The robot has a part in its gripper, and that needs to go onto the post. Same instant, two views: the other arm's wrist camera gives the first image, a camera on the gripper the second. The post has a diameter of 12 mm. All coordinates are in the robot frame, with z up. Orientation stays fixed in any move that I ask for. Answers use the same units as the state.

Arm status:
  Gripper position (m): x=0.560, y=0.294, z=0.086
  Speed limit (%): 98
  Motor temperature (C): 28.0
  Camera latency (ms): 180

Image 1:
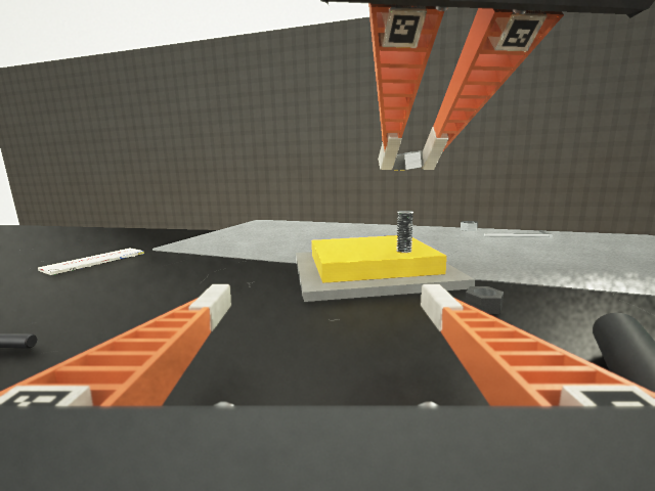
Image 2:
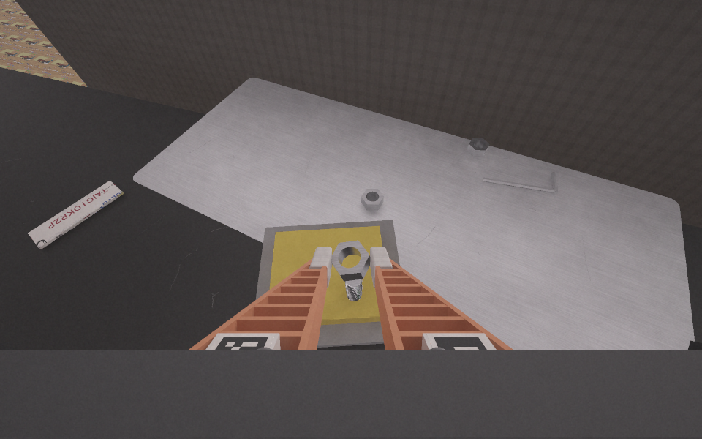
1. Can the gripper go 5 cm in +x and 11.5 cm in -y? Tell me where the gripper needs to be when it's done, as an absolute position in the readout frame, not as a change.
x=0.610, y=0.179, z=0.086
